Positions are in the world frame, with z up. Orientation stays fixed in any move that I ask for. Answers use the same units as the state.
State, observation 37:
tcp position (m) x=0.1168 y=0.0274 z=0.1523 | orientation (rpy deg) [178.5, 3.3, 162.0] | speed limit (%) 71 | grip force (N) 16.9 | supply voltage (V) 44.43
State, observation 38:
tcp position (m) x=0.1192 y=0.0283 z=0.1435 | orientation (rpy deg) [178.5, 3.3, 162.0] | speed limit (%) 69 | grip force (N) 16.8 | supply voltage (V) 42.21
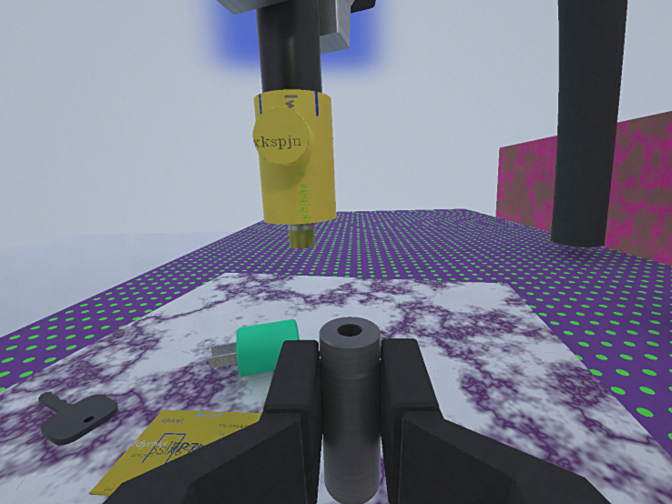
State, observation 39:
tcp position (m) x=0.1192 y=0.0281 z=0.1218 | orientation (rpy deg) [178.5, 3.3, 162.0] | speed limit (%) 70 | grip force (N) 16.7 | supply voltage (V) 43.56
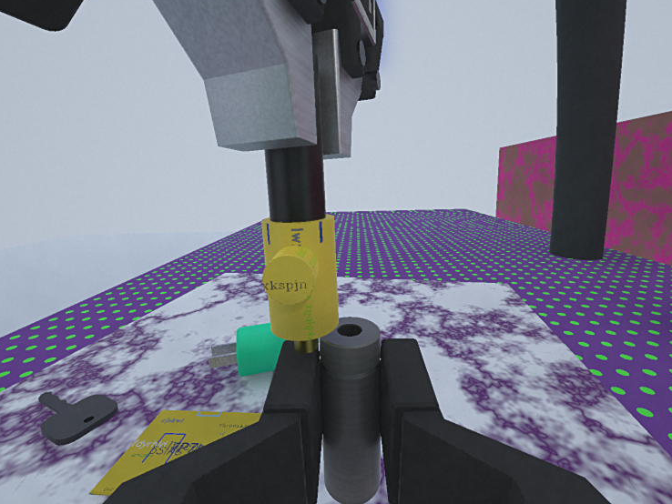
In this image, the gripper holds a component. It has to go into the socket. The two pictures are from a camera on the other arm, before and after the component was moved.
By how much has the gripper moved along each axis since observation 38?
x=0.0000 y=-0.0002 z=-0.0217
